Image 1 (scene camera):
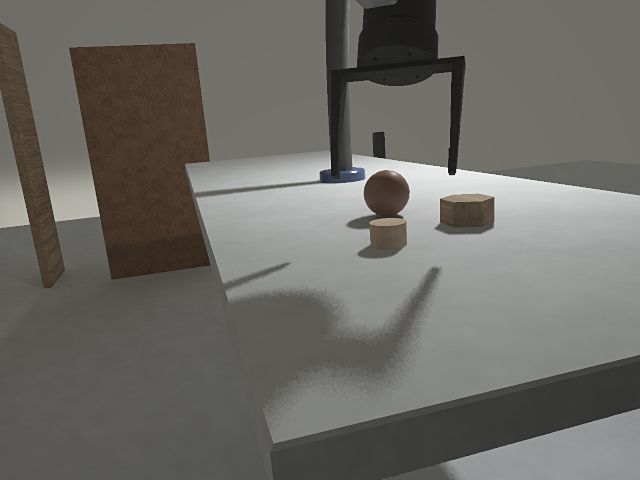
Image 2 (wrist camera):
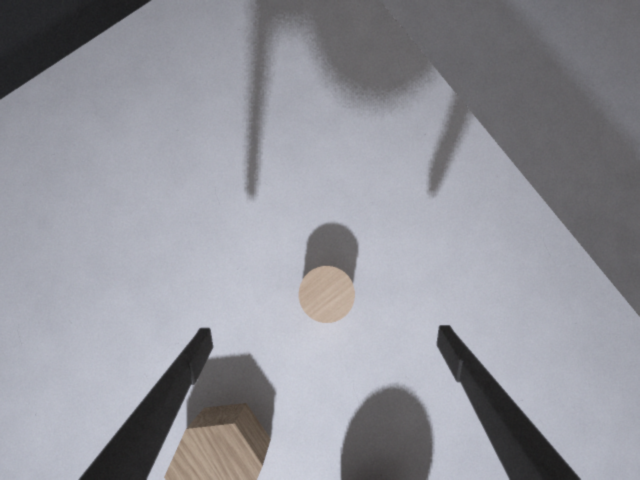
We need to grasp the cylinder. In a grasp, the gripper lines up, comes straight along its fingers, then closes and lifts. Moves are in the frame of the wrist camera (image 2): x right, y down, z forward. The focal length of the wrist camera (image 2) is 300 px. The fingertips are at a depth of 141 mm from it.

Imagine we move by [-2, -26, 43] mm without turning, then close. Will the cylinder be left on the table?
Yes.
